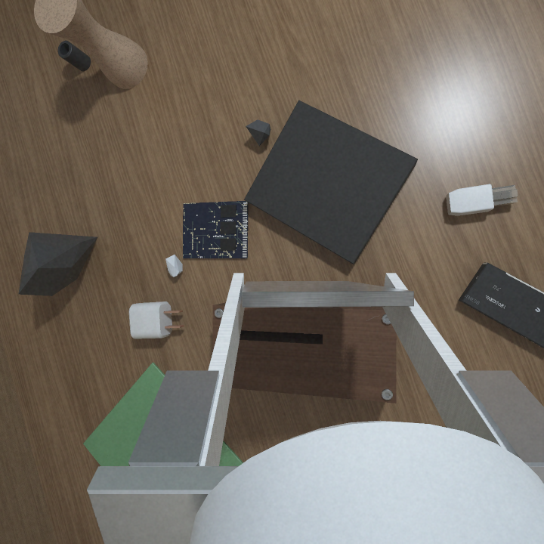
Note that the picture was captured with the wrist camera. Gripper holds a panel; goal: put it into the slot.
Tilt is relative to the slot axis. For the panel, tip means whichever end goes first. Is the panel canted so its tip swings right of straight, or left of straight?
Left

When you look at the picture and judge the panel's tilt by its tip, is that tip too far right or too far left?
The tip is too far left.

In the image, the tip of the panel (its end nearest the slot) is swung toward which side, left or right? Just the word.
left

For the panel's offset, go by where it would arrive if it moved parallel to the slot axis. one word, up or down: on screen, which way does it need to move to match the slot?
down

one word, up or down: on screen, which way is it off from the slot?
up

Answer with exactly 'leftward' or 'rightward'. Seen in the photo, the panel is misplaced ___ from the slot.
rightward

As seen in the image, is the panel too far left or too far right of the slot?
Too far right
